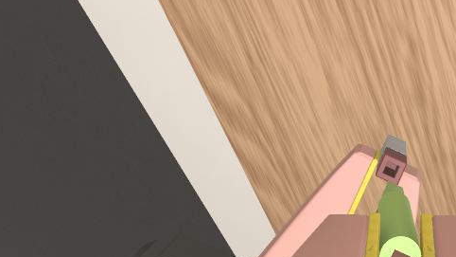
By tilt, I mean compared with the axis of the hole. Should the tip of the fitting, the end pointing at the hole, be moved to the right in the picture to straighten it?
Yes
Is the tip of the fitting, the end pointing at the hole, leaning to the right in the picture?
No
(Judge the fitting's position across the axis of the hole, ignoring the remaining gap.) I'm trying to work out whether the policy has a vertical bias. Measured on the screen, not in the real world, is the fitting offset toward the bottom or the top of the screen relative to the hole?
Top
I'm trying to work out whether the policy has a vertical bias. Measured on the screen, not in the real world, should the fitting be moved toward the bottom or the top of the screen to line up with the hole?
Bottom
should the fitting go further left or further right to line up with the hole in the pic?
further left
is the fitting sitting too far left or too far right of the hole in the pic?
too far right
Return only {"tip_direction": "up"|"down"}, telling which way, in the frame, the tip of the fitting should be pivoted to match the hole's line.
{"tip_direction": "down"}
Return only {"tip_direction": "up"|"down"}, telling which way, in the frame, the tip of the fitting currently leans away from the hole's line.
{"tip_direction": "up"}
